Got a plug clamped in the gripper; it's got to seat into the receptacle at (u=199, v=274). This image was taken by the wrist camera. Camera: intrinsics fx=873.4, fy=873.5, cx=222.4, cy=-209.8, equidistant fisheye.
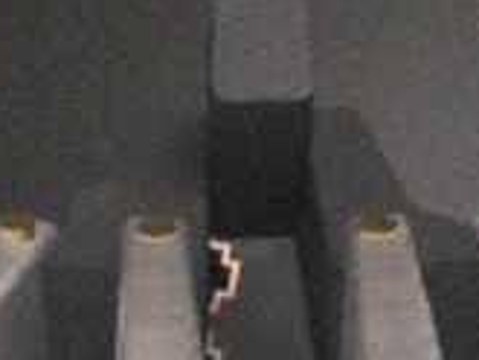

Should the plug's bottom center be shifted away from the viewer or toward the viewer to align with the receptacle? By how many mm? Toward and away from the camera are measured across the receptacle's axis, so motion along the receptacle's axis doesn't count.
Toward, 0.9 mm
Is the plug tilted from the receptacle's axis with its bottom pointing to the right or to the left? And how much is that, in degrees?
Right, 0.1 deg
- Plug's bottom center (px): (251, 229)
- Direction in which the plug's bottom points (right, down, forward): [0.00, 0.82, 0.57]
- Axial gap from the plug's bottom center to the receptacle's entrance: 17.4 mm
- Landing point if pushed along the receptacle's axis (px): (249, 269)
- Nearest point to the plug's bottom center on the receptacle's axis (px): (197, 234)
